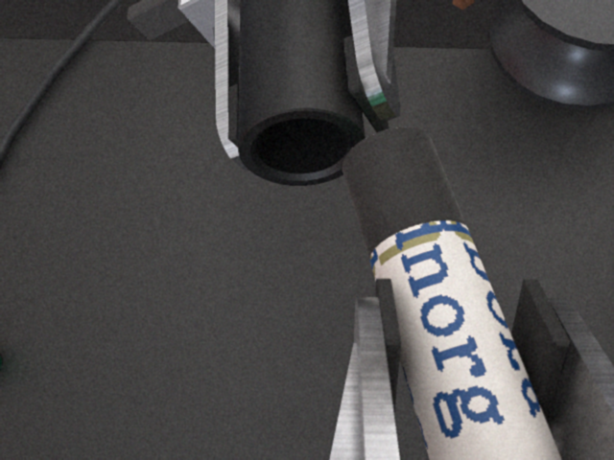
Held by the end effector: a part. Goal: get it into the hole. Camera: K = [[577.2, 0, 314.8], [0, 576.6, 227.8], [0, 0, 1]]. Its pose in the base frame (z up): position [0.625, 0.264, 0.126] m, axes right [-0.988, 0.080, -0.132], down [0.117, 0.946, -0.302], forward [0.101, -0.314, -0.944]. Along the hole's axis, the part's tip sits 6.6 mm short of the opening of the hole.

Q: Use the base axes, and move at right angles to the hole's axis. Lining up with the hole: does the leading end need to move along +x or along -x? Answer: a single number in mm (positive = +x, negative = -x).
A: 17

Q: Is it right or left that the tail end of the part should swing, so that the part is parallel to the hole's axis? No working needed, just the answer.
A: left

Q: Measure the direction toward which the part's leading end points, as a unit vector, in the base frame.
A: [0.17, -0.97, -0.16]

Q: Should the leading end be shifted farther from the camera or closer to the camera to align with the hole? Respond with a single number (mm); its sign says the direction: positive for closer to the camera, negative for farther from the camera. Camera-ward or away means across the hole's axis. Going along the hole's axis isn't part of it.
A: -5

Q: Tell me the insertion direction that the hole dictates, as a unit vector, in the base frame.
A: [0.00, -0.98, -0.19]

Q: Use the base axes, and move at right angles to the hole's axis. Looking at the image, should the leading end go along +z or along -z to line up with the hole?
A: -z

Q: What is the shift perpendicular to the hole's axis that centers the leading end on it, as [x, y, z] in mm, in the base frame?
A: [17.2, 0.7, -3.7]

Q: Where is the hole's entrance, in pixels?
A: [302, 151]

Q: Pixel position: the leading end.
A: [386, 156]

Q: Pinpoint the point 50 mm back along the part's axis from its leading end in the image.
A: [477, 412]

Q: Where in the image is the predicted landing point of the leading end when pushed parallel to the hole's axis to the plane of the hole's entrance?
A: [383, 129]

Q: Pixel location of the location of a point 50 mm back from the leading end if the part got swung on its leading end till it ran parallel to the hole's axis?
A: [423, 419]

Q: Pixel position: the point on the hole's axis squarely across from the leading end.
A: [303, 177]
